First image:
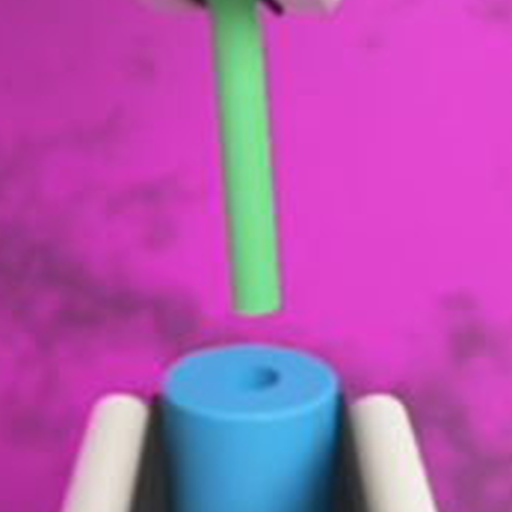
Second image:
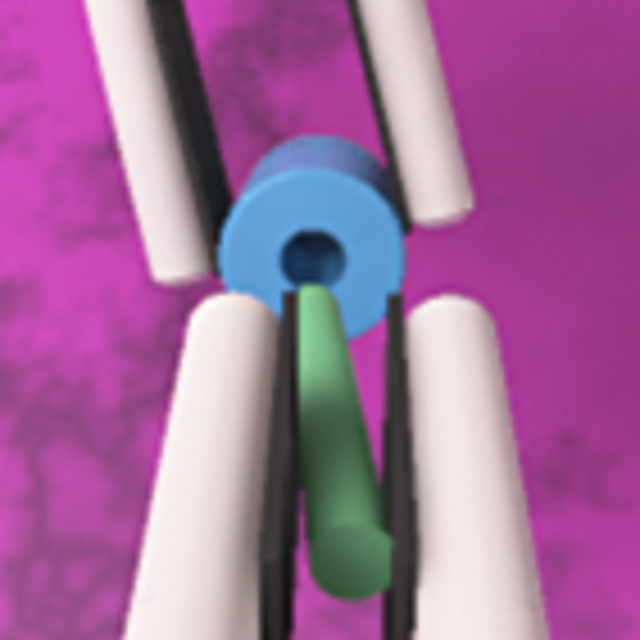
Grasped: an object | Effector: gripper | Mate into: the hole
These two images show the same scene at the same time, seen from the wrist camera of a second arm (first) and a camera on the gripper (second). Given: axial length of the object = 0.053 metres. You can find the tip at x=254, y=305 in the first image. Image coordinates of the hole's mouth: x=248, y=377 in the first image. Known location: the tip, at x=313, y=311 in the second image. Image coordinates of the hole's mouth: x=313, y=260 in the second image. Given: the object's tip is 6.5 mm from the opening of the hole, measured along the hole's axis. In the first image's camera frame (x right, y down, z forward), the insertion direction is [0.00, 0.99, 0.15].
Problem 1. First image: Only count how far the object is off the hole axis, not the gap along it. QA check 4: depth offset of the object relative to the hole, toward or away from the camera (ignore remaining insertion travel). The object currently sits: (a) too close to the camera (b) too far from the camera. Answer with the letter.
b
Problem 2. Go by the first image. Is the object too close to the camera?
No.
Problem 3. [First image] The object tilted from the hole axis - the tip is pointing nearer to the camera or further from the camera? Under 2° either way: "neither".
neither
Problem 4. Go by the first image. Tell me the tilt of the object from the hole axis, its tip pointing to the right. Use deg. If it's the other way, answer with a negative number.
4
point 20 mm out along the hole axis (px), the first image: x=248, y=182
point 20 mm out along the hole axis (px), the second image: x=304, y=316
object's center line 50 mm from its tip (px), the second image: x=349, y=540
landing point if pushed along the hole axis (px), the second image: x=315, y=294
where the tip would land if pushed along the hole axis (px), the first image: x=253, y=364
